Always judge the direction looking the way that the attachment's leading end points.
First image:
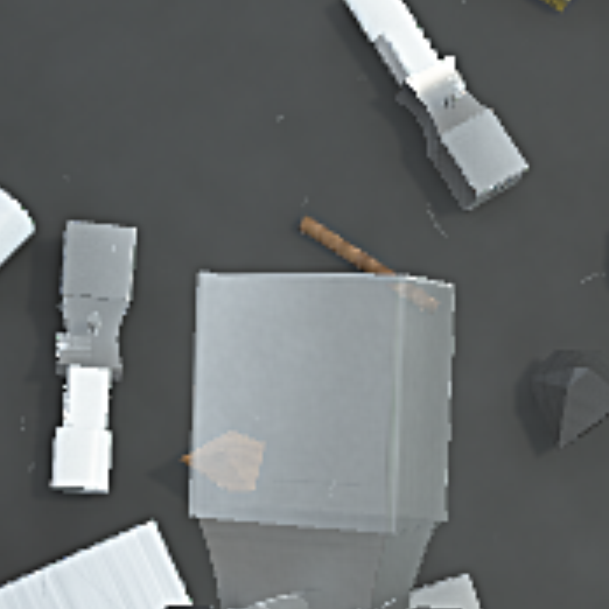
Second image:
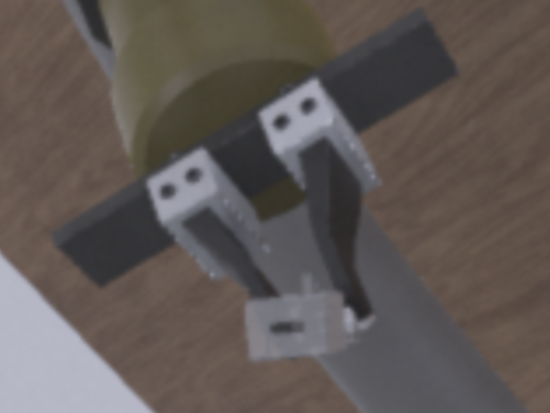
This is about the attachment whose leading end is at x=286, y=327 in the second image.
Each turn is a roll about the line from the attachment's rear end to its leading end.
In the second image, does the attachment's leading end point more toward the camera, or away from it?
toward
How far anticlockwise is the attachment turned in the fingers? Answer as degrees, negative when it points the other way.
+23.7
